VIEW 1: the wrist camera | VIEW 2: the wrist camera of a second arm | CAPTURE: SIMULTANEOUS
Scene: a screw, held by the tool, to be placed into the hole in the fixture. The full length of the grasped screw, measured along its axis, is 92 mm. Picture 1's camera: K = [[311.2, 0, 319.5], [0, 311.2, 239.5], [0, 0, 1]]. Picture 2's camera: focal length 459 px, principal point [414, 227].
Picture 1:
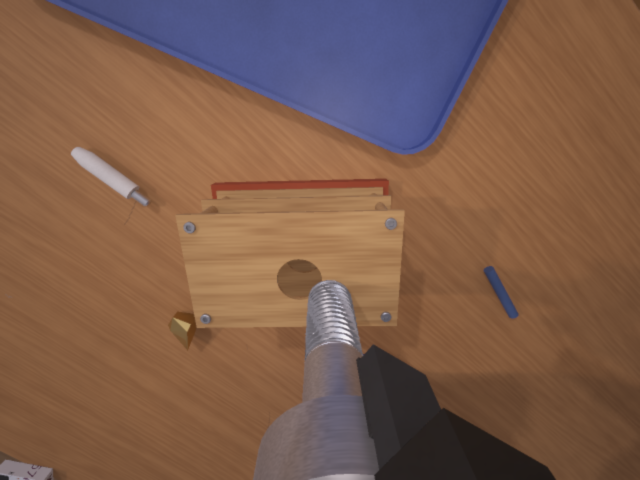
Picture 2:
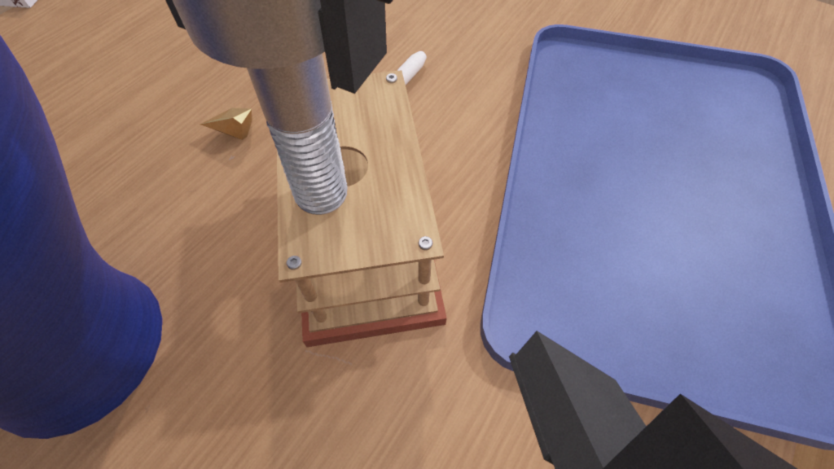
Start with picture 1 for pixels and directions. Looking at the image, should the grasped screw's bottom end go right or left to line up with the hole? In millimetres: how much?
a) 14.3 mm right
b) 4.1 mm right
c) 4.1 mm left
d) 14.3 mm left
d

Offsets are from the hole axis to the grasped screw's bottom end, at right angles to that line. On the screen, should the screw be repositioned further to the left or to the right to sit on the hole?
It should be repositioned further to the left.

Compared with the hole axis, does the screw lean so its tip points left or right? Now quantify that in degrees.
1 degree left

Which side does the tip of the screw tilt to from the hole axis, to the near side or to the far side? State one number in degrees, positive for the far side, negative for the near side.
1

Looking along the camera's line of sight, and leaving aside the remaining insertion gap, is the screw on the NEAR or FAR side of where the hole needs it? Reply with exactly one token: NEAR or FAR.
FAR
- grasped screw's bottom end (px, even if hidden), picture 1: [329, 298]
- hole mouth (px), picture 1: [299, 280]
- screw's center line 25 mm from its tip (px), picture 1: [331, 331]
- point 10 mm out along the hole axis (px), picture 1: [297, 290]
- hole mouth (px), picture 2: [341, 166]
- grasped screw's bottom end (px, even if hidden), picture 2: [321, 193]
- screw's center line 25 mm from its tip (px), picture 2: [309, 150]
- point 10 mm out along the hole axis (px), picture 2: [338, 149]
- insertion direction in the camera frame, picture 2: [0.00, 0.52, 0.85]
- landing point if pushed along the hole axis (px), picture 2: [322, 197]
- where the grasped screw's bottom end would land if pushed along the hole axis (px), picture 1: [329, 296]

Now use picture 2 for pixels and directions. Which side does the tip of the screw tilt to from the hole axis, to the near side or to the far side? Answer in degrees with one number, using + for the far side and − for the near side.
2

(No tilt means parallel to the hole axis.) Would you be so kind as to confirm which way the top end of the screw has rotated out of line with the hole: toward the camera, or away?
Toward

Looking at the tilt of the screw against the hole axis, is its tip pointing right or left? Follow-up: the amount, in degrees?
1 degree left
